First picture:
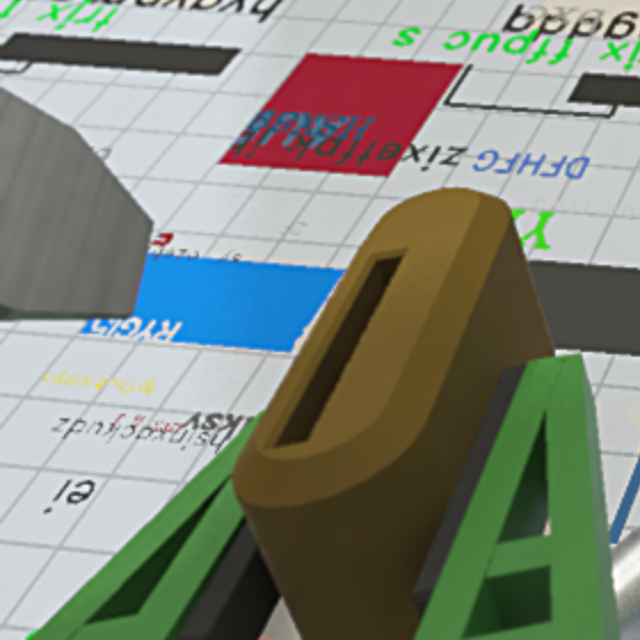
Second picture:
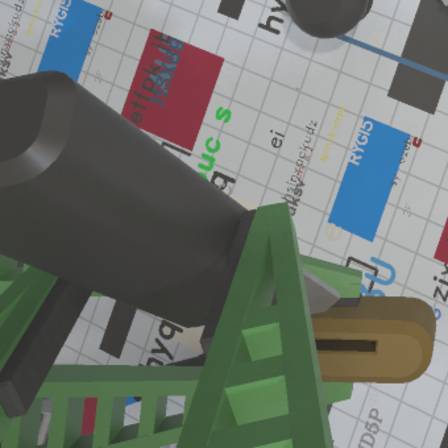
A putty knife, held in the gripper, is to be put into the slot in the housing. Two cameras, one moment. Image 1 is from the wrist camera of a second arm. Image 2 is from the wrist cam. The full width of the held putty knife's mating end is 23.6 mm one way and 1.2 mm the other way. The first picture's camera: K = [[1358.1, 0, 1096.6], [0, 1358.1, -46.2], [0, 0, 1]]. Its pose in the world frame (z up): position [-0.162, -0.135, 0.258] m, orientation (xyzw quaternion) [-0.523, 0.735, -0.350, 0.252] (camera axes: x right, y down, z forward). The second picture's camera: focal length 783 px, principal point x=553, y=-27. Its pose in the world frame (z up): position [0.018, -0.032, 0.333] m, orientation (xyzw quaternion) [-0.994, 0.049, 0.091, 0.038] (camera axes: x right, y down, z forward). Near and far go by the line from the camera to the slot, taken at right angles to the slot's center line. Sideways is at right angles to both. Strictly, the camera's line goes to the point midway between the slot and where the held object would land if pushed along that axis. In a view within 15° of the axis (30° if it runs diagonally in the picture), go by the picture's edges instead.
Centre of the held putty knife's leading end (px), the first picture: x=141, y=268
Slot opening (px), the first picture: x=343, y=338
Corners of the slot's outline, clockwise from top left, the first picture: x=374, y=255, x=403, y=250, x=304, y=438, x=269, y=445
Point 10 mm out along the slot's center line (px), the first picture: x=304, y=239
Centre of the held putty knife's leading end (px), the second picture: x=298, y=315
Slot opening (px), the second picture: x=320, y=345
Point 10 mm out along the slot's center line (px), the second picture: x=311, y=363
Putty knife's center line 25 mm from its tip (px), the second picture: x=248, y=288
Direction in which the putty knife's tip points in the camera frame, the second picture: [0.11, 0.57, 0.82]
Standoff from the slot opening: 11.8 mm
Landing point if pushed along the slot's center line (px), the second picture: x=309, y=298
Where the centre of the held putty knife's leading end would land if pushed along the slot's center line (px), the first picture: x=195, y=388
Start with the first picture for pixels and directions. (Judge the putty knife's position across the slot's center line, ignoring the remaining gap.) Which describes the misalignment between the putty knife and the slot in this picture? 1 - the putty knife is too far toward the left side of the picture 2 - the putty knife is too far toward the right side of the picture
1
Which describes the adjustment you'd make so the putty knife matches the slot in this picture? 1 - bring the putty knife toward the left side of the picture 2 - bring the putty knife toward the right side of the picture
2
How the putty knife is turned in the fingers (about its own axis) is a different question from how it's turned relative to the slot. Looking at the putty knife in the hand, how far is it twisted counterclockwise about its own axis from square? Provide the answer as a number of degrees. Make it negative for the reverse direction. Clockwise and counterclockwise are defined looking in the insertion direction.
-2
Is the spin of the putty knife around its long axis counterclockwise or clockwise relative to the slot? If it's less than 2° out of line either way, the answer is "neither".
Counterclockwise
